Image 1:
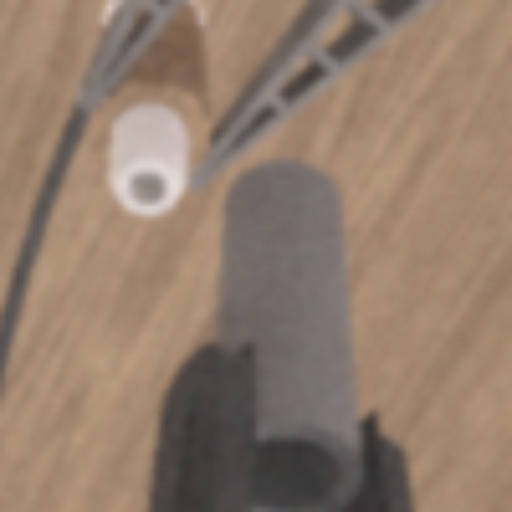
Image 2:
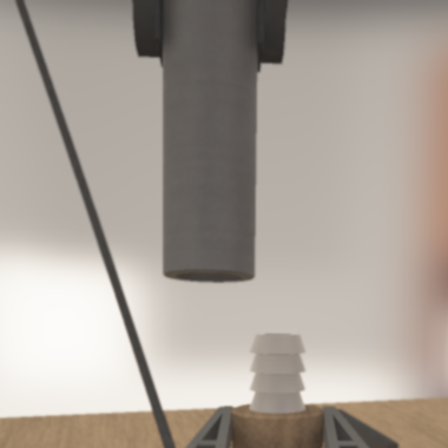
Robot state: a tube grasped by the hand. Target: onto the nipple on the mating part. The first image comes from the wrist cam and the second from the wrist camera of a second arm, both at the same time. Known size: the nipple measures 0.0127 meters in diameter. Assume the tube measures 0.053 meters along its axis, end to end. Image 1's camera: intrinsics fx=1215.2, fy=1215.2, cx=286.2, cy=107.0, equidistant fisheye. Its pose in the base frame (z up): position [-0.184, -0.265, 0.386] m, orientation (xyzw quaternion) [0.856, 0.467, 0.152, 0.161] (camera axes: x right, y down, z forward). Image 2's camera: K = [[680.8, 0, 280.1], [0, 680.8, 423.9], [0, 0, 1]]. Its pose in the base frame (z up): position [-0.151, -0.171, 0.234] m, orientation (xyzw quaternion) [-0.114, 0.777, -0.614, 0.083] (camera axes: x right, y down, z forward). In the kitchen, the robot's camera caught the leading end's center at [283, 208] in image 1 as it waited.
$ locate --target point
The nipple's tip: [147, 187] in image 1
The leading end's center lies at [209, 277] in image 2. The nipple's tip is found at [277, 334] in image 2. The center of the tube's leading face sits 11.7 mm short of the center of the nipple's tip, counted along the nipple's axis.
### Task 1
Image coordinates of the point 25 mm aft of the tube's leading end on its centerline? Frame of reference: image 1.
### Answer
[283, 319]

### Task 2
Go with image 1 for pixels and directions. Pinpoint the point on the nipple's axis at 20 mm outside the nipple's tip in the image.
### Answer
[144, 259]

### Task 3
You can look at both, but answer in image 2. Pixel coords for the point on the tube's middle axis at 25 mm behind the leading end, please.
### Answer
[210, 144]

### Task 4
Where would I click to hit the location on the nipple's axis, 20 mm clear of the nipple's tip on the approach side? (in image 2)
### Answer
[278, 240]

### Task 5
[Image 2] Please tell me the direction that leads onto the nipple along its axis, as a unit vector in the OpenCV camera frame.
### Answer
[0.00, 0.98, 0.18]

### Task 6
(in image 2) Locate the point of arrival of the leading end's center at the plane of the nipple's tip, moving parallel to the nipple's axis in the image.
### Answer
[210, 337]

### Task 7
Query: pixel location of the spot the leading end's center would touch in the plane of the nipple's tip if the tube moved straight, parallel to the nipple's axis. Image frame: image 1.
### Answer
[277, 168]

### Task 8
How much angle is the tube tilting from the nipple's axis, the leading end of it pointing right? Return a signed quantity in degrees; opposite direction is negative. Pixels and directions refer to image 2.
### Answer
-0.9

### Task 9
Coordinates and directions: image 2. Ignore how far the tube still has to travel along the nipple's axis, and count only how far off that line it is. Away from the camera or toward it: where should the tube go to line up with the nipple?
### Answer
Away from it

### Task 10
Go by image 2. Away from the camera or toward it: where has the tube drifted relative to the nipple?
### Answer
Toward it

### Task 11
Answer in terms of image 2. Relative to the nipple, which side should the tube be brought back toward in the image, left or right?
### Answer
Right

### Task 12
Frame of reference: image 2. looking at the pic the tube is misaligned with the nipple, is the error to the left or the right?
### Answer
to the left

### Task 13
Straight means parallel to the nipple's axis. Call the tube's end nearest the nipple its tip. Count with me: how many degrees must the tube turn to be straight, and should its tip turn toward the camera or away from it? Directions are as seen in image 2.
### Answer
5.5 degrees, away from the camera.

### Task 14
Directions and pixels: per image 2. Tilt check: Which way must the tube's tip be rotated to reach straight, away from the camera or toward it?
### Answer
The tip must be rotated 5.5° away from the camera.

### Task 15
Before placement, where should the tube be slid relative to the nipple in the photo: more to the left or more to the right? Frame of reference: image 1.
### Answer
It should be slid more to the left.

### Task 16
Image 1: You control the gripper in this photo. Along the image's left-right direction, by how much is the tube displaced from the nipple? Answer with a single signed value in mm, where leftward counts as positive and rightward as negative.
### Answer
-21 mm

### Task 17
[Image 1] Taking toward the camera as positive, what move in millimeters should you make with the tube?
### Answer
-2 mm
